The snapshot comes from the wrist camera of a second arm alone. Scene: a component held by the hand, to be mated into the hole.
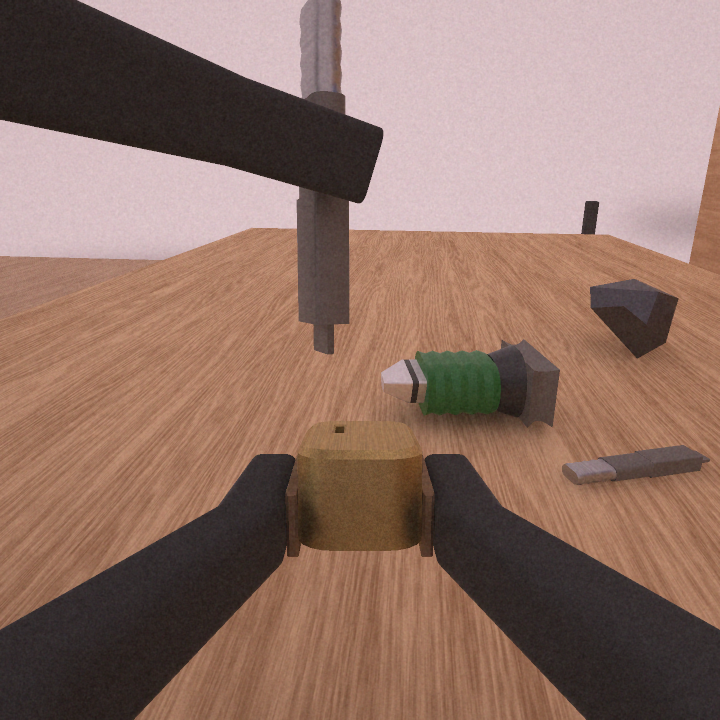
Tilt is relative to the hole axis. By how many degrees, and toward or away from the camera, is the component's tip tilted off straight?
4 degrees, away from the camera.
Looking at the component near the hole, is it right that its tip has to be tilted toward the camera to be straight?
Yes
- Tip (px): (323, 352)
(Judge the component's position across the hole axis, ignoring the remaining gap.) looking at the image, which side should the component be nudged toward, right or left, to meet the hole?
right
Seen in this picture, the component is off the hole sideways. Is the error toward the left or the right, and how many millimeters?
Toward the left, 3.0 mm
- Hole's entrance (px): (339, 428)
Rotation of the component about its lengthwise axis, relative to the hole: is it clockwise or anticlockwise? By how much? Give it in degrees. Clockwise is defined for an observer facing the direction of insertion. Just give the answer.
Anticlockwise, 24 degrees
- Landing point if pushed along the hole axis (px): (323, 428)
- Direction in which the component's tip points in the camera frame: [0.00, 0.99, 0.14]
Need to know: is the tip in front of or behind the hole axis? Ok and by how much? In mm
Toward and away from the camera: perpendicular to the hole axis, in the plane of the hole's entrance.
Behind, 0.2 mm
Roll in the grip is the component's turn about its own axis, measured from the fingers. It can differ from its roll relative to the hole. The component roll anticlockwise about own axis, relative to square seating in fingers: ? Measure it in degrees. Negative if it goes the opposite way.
2
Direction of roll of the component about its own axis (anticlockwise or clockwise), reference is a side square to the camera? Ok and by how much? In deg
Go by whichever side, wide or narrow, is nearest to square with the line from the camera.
Anticlockwise, 20 degrees
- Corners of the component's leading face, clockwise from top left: (313, 350), (319, 349), (334, 354), (327, 354)
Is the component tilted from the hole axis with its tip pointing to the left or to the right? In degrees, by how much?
0 degrees
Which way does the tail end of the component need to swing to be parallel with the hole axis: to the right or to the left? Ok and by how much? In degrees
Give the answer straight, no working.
0 degrees
